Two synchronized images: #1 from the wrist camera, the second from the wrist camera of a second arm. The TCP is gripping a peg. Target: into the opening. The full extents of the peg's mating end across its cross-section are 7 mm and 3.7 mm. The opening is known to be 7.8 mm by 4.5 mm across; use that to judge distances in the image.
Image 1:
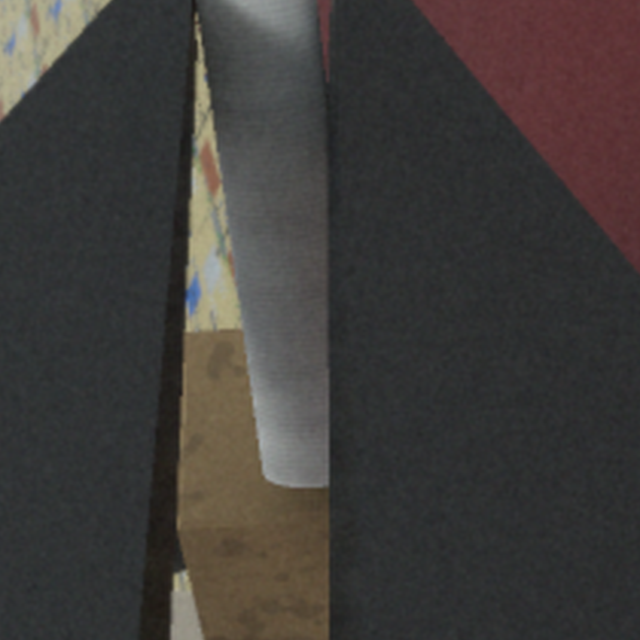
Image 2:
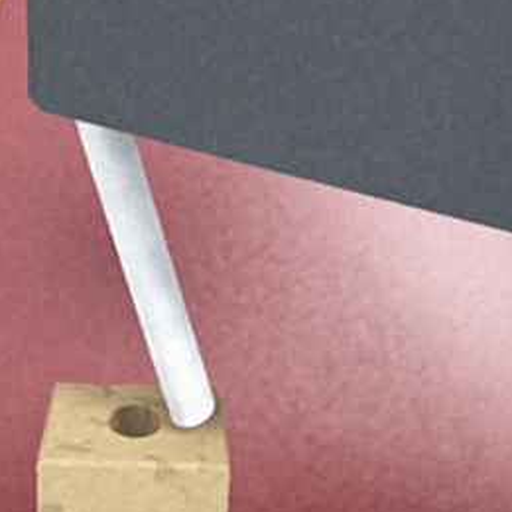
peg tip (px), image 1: (317,468)
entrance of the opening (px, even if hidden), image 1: (317,413)
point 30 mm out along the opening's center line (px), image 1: (274,105)
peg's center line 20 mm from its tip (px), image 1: (282,197)
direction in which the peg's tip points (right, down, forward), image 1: [0.11, 0.93, 0.36]
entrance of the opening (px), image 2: (135,420)
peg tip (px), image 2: (192,409)
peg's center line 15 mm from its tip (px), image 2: (139,239)
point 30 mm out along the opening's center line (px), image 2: (146,37)
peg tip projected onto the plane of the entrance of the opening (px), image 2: (191,422)
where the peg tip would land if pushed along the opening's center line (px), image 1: (318,478)
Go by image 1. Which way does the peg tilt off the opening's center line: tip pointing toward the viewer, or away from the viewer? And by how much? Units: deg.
toward, 19.1 deg
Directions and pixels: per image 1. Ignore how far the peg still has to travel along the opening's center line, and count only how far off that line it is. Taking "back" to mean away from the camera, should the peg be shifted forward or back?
back
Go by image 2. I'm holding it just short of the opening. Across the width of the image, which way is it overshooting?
To the right.
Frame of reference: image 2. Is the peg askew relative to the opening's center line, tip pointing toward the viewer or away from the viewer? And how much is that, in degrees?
away, 1.6 deg
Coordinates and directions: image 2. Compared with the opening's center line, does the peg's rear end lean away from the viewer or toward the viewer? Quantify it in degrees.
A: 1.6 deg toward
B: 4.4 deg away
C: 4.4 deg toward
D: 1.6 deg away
A
